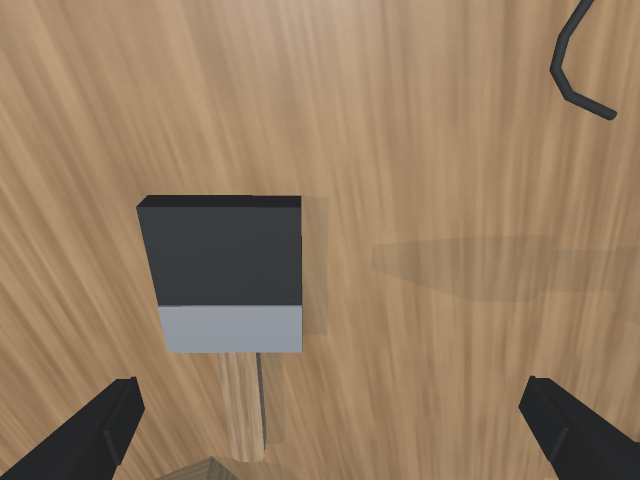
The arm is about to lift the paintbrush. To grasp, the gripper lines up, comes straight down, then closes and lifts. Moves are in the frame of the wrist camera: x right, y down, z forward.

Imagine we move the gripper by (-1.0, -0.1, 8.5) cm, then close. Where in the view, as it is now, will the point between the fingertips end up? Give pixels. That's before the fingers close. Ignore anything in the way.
(305, 318)

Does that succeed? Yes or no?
No
